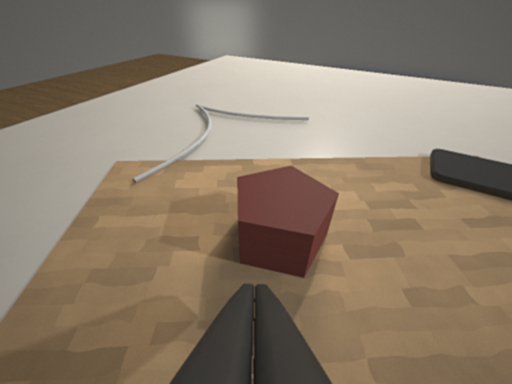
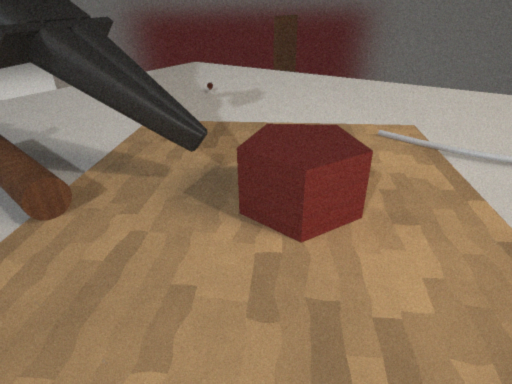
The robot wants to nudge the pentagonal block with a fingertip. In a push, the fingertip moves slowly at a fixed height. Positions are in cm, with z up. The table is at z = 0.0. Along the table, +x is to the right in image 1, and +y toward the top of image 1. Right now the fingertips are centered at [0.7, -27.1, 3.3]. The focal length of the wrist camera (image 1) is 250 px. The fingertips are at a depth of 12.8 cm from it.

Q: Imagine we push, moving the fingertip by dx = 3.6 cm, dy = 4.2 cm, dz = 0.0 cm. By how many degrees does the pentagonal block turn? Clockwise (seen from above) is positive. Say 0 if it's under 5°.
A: -15
